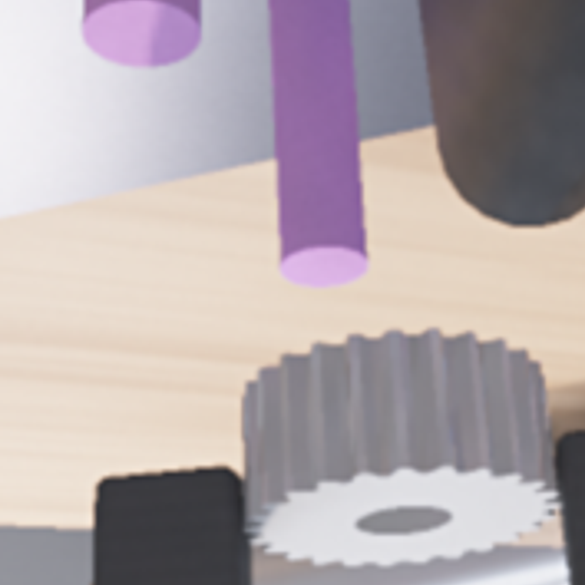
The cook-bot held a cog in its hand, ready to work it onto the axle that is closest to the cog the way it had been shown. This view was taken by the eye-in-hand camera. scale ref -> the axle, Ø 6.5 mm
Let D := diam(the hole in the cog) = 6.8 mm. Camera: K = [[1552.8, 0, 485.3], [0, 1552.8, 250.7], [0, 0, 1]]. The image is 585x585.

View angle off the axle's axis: 64°
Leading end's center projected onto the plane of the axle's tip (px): (383, 261)
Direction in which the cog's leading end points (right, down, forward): [-0.10, -0.89, 0.45]
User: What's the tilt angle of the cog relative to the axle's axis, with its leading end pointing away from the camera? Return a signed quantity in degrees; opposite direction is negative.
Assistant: 0
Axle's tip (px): (324, 267)
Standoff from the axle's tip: 10 mm
